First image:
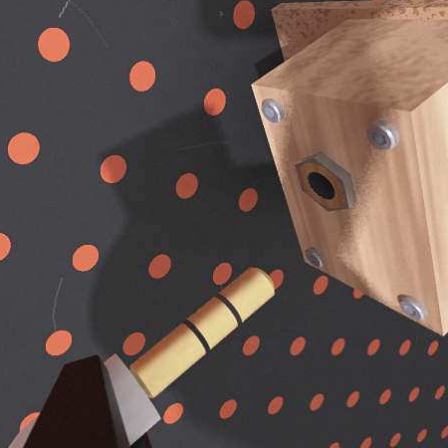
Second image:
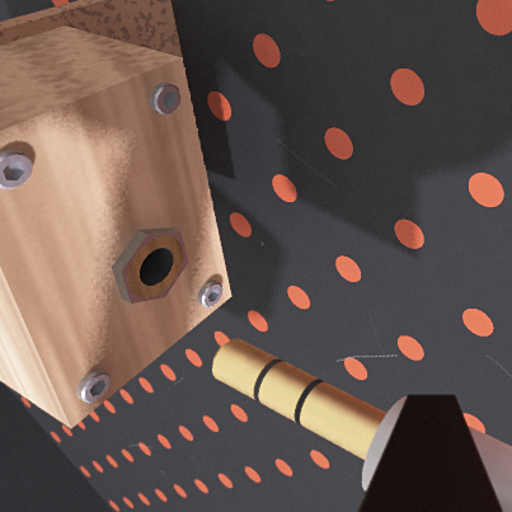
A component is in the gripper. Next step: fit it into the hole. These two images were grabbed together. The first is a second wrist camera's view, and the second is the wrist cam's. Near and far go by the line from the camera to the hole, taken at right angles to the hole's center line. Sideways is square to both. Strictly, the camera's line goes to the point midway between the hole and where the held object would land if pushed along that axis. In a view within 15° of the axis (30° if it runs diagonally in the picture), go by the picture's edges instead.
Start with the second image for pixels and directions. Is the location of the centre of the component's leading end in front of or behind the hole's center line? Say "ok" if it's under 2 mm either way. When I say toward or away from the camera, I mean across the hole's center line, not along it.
In front
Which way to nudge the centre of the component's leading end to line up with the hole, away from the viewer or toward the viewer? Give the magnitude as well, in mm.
5 mm away
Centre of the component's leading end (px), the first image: (264, 278)
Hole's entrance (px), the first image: (321, 185)
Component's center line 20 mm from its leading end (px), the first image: (182, 347)
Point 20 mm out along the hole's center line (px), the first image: (254, 239)
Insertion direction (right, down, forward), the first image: [0.80, -0.53, 0.28]
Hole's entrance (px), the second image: (156, 266)
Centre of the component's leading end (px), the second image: (224, 356)
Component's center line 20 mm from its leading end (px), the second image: (329, 411)
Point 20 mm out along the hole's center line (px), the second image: (238, 305)
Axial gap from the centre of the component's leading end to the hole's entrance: 26 mm
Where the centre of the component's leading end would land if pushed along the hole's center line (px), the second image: (111, 296)
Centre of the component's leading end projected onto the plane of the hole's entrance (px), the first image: (358, 200)
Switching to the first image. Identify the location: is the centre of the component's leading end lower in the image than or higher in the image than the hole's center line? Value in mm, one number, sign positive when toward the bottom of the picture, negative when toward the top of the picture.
+7
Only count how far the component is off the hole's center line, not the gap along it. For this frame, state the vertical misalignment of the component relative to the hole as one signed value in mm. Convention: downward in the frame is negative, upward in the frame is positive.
-7 mm
